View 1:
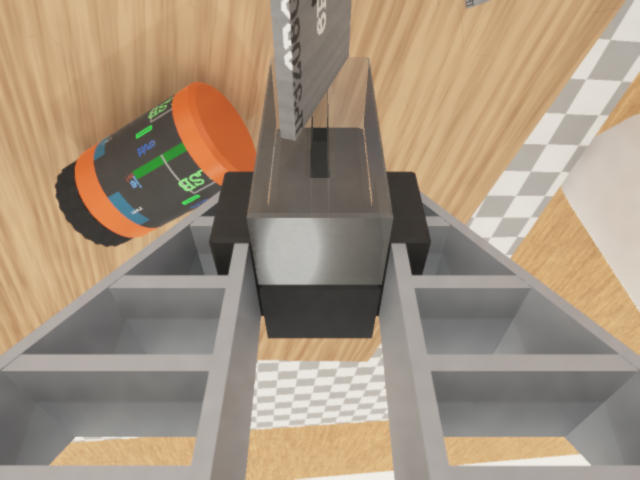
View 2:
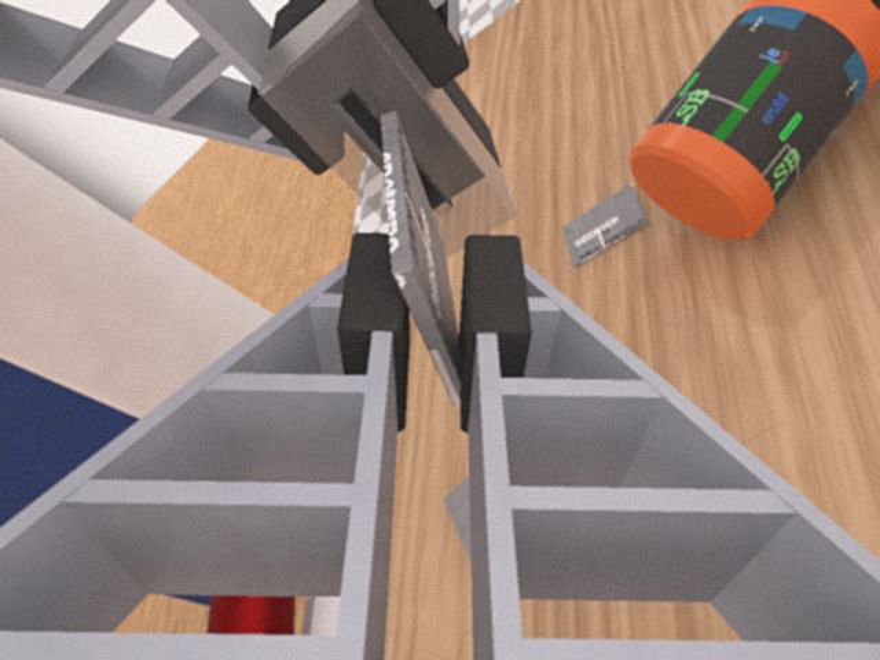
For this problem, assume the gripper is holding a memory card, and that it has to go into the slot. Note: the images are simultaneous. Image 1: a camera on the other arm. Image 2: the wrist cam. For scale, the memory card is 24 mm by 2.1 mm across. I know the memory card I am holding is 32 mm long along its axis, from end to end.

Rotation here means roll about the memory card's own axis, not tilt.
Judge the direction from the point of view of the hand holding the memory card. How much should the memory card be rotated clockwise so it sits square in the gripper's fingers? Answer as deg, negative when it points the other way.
17
